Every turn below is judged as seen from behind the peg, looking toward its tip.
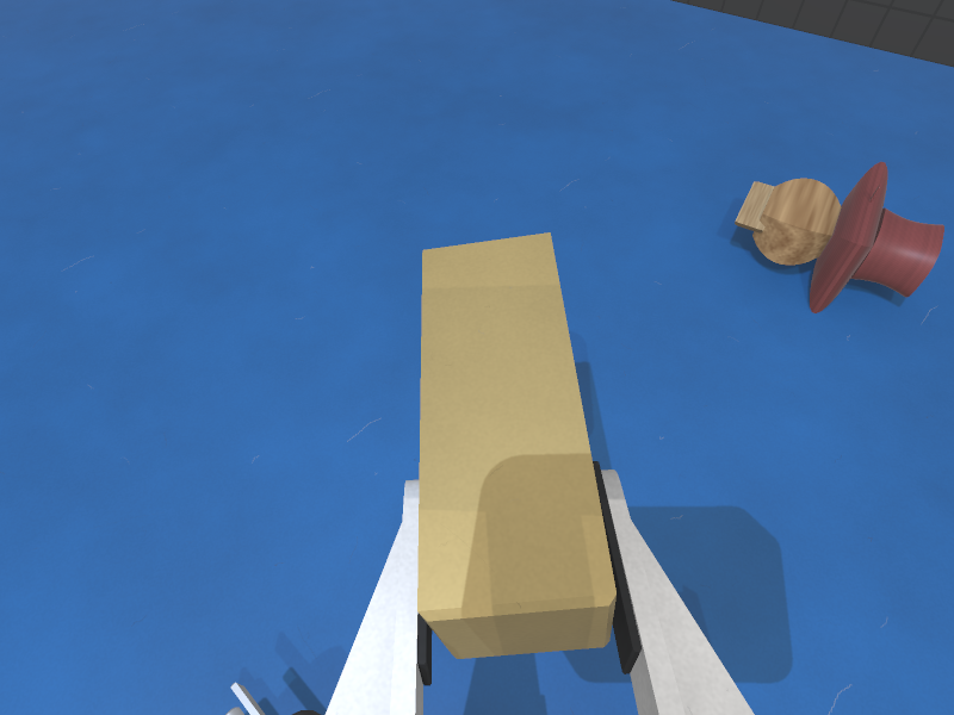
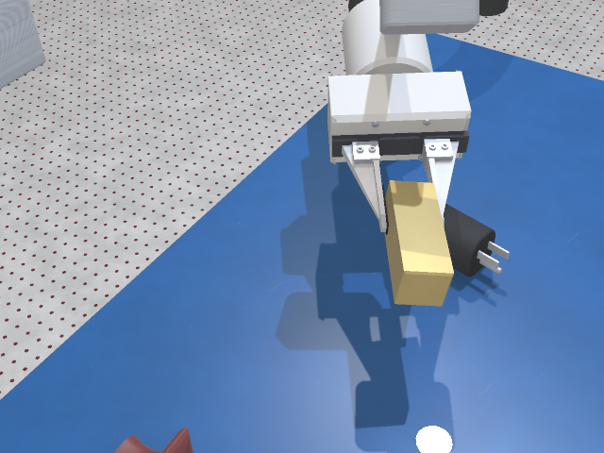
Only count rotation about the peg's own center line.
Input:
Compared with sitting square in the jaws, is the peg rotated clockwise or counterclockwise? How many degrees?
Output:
7° counterclockwise
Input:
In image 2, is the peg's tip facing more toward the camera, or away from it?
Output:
Toward
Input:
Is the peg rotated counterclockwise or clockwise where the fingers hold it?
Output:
Counterclockwise
